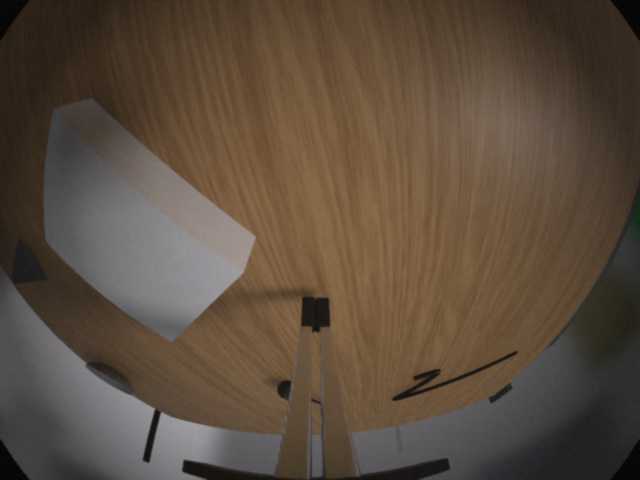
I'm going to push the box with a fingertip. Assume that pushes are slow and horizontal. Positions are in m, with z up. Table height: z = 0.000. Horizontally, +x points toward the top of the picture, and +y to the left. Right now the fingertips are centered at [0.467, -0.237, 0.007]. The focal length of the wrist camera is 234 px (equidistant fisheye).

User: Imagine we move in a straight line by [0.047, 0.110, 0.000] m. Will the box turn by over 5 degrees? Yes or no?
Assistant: No

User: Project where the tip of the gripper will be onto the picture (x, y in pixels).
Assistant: [134, 239]

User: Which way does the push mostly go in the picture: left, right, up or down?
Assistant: left

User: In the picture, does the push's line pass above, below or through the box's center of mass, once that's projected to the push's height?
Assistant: Through it
